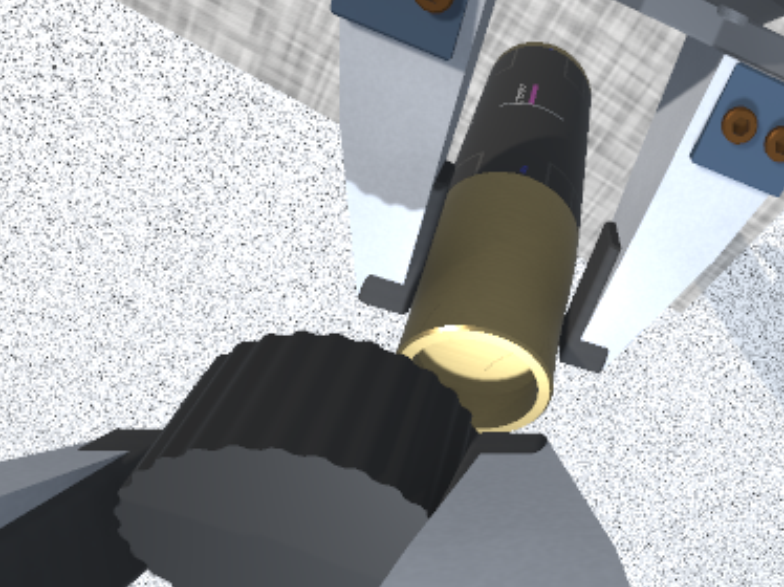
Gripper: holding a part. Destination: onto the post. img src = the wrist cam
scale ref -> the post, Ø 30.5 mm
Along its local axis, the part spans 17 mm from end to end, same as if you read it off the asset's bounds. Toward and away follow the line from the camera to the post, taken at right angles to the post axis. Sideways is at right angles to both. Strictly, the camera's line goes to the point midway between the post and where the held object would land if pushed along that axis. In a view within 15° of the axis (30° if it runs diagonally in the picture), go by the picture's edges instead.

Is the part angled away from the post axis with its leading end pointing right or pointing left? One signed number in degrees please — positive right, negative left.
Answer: 1.2
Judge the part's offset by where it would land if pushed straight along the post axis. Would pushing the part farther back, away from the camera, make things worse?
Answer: No
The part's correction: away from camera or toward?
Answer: Away from the camera.
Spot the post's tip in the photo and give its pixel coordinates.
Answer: (472, 386)
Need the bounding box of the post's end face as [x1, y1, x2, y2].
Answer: [393, 330, 549, 435]
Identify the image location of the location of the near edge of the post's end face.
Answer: (491, 334)
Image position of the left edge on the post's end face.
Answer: (394, 366)
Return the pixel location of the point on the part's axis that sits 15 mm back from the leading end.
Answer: (300, 534)
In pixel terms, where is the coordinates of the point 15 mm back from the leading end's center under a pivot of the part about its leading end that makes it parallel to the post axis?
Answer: (302, 538)
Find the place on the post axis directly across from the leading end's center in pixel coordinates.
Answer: (438, 532)
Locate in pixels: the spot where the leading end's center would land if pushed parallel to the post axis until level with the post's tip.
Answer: (401, 288)
